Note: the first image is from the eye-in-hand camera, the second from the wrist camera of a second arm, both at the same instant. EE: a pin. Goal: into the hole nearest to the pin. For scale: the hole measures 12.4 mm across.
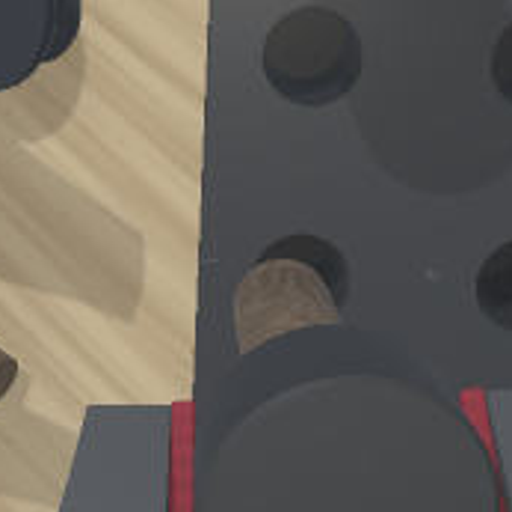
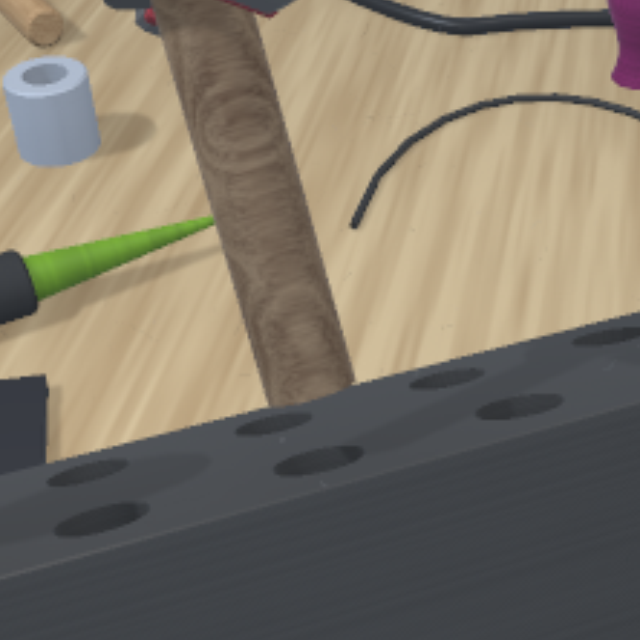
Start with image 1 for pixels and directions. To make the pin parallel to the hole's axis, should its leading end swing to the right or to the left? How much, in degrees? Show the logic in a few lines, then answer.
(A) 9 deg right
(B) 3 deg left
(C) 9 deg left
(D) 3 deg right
Leading end at x=281, y=306
50 mm back along its center line: x=326, y=446
If it were straight, that would be at x=301, y=478
The difference has a component of 29.0 px to the right
At about 12.03 px/mm, that's 29.0 / 12.03 = 2.4 mm
Its tail end leans asin(2.4 / 50) = 3° that way, so its leading end points to the left
So: D
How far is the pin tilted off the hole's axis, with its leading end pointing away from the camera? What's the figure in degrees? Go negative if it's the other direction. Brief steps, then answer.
If it were straight, the pin would be seen about 17° from end-on
It's seen about 14° from end-on
Its tail end leans 17 - 14 = 3° nearer to the camera, so its leading end points further from the camera
So: 3
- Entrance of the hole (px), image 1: x=300, y=281
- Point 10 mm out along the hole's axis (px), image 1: x=305, y=304
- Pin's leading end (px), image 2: x=311, y=392
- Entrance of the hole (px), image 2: x=319, y=460
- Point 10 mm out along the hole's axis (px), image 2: x=303, y=386
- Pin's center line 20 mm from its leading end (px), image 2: x=268, y=237
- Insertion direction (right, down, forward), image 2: [0.20, 0.96, 0.20]
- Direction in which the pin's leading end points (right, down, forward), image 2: [0.26, 0.95, 0.18]
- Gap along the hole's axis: 9.5 mm
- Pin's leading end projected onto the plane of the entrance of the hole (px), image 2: x=327, y=463
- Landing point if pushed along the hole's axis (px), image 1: x=279, y=284
